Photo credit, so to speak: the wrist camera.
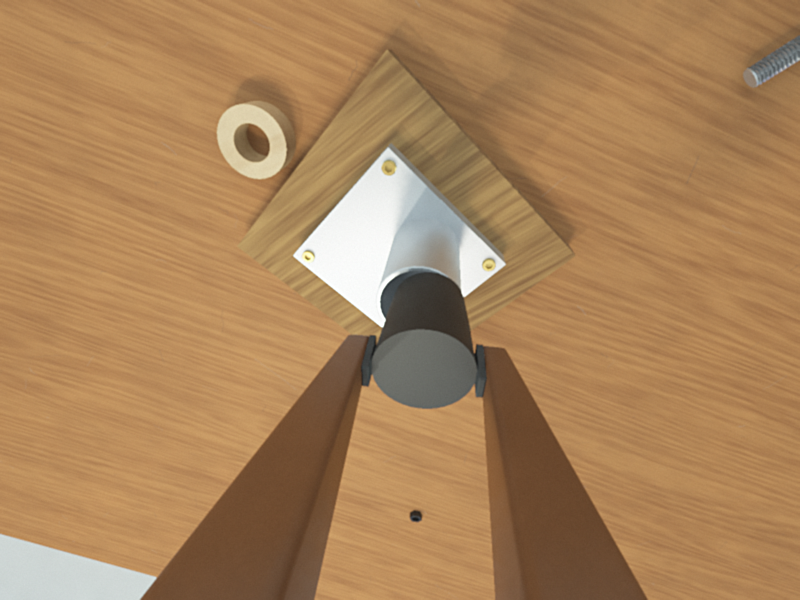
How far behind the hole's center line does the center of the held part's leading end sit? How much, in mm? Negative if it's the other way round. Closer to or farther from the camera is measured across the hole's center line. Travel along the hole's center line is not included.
-1.5
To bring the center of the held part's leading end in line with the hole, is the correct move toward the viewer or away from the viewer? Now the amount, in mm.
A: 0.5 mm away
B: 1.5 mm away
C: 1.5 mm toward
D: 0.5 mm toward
B
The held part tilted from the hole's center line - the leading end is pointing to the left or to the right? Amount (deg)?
0 degrees
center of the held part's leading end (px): (428, 303)
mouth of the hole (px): (418, 305)
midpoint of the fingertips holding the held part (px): (425, 348)
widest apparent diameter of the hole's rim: 79 px
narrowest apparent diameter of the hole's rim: 66 px
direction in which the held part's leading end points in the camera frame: [0.10, -0.53, 0.84]
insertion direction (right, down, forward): [0.10, -0.53, 0.84]
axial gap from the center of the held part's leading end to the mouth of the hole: 0.2 mm
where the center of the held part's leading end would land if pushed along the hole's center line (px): (428, 302)
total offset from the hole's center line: 3.9 mm
